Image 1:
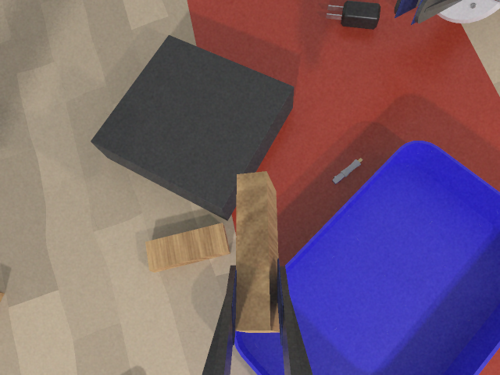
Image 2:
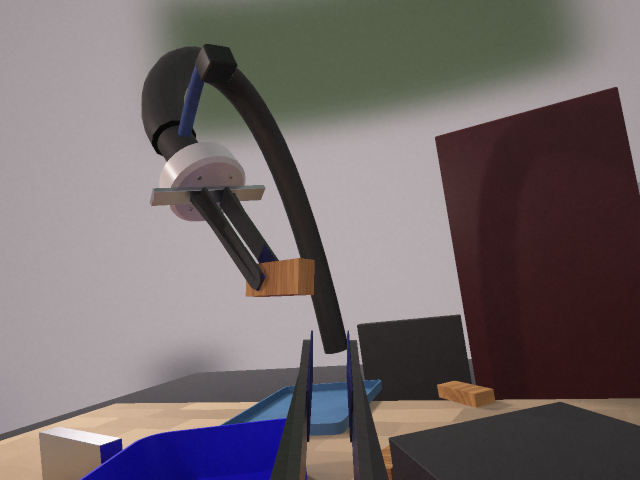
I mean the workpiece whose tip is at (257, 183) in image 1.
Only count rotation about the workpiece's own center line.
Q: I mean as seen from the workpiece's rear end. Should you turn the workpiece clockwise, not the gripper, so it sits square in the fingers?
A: Yes
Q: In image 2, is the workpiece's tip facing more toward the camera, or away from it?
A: Toward
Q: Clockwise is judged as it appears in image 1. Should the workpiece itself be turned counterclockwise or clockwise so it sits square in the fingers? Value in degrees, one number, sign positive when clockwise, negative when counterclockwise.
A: 13
